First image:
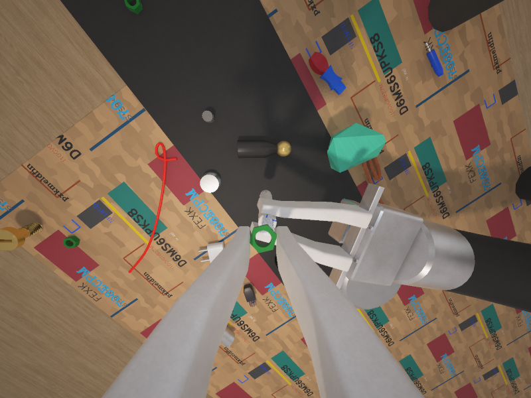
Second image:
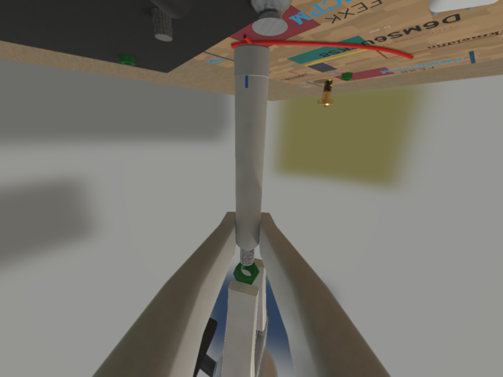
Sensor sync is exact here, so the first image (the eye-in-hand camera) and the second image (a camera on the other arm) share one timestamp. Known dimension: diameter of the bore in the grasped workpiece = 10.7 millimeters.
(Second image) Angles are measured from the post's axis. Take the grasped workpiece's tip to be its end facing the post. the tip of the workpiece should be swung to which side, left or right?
left
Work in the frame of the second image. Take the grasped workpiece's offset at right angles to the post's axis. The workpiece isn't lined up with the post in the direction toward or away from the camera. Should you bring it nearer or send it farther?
Nearer
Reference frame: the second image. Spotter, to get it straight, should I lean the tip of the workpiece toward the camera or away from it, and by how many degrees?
Away from the camera, 6°
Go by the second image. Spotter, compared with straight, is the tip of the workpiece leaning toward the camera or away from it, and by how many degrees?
Toward the camera, 6°
